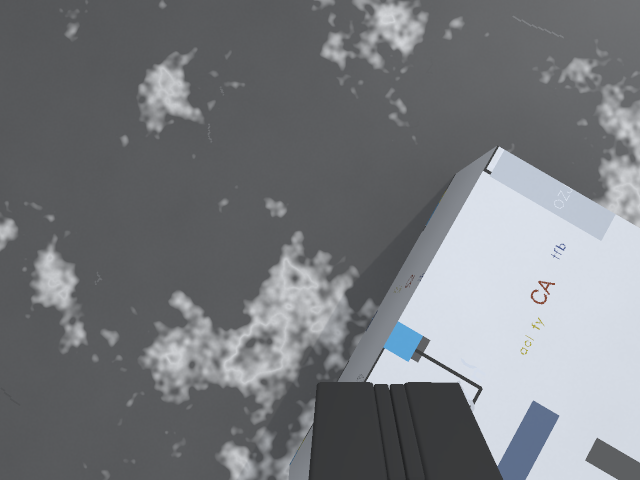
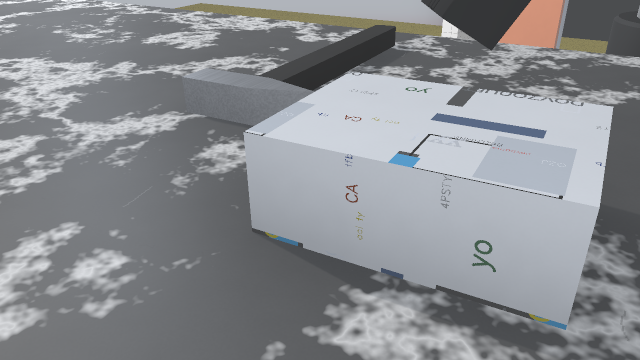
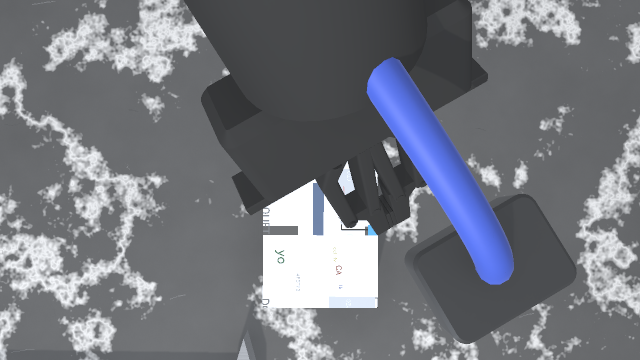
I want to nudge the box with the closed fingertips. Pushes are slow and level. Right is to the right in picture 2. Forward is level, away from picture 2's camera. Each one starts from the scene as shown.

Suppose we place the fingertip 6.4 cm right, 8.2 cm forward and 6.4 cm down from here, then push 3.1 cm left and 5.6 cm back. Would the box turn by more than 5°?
Yes.

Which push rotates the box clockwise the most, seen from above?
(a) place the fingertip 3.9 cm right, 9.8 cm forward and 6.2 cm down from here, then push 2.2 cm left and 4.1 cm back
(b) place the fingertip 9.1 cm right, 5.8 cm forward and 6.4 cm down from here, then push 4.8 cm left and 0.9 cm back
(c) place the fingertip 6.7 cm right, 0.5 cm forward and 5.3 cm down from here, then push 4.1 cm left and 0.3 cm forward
(c)

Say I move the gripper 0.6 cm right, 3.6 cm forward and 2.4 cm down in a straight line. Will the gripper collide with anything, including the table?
No

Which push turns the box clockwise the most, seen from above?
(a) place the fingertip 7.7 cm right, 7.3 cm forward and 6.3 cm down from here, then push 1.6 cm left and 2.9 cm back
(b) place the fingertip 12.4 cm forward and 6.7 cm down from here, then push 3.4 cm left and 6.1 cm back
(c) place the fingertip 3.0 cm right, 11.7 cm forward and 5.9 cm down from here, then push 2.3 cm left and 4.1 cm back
(a)
